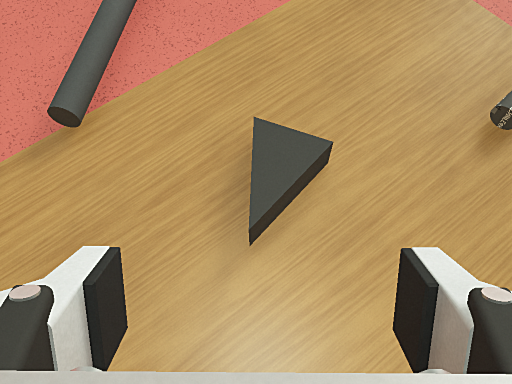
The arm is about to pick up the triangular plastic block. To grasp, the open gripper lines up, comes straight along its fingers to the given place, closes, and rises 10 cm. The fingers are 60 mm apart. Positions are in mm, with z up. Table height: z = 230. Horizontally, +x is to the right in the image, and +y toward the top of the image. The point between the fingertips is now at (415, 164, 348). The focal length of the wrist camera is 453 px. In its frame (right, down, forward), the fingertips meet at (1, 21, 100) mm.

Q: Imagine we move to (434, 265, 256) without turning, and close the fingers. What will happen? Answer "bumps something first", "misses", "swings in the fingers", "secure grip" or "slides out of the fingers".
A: slides out of the fingers
